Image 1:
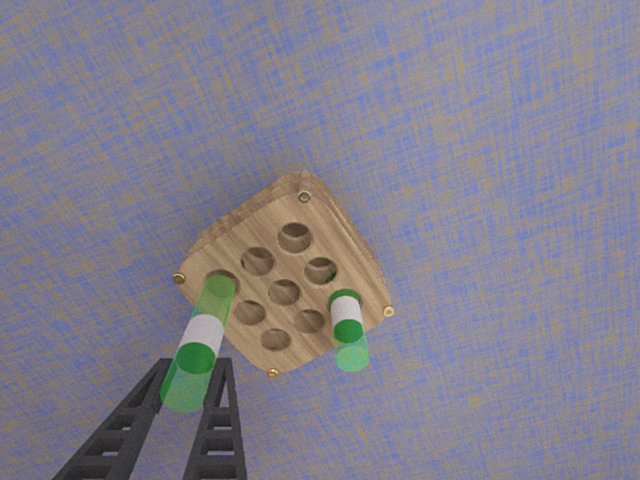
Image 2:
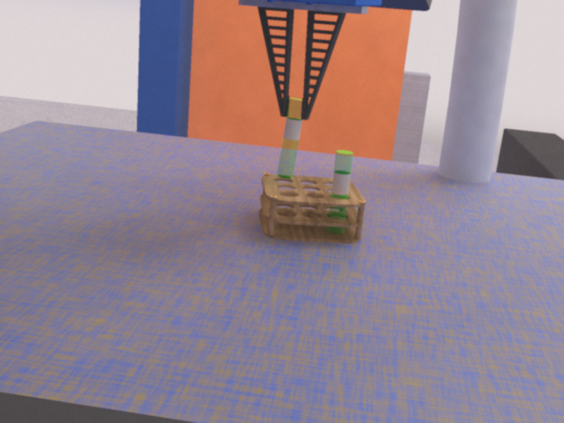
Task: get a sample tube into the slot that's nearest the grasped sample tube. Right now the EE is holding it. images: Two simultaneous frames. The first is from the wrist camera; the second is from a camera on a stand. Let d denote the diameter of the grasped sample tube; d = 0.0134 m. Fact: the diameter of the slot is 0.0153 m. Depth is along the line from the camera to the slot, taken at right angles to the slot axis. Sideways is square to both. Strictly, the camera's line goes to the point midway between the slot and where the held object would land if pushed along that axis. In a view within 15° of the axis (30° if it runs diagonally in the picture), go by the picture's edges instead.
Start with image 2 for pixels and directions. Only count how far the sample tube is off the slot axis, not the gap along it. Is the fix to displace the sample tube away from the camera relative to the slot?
No
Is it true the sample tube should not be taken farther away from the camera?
Yes
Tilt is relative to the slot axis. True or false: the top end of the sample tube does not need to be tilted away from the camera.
True
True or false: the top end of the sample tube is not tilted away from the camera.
False
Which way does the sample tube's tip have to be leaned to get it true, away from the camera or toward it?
Away
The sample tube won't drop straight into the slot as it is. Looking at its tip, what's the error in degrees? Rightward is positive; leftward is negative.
-4°
